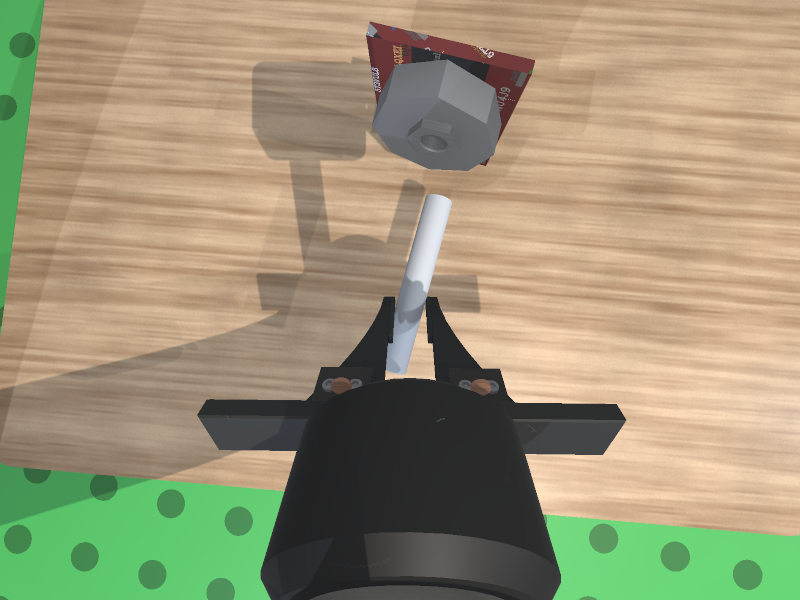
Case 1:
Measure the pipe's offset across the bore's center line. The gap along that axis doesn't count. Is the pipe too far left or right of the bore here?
right
